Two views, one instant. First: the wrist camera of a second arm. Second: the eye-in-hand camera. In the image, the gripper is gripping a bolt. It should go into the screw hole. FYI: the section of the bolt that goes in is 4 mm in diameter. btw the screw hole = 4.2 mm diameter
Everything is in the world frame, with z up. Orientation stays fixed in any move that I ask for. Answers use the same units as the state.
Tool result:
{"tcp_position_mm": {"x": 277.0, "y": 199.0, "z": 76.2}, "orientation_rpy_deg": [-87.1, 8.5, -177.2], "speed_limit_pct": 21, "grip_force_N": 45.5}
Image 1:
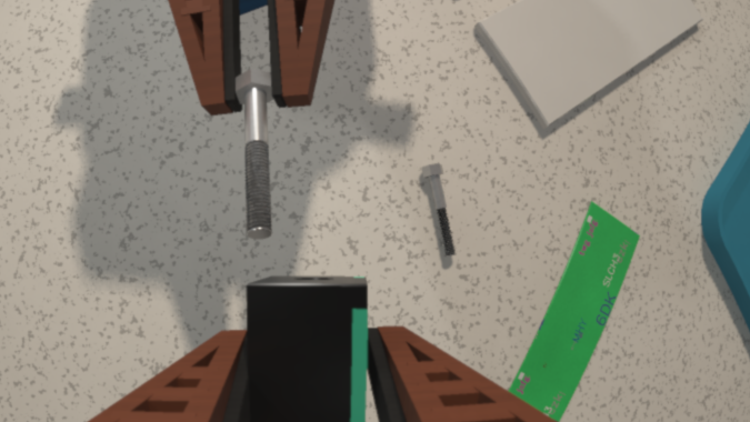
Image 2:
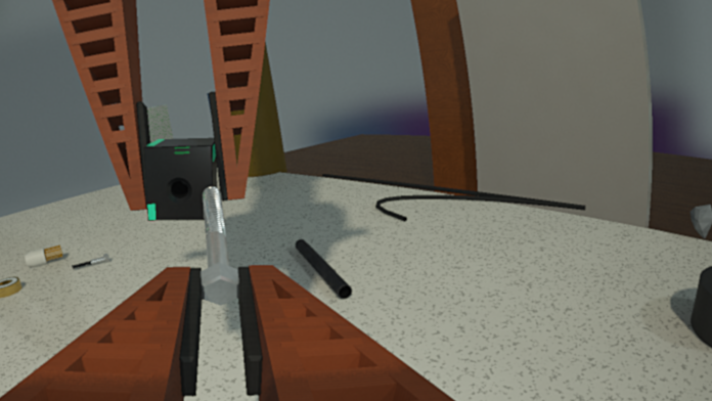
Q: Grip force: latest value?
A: 45.5 N
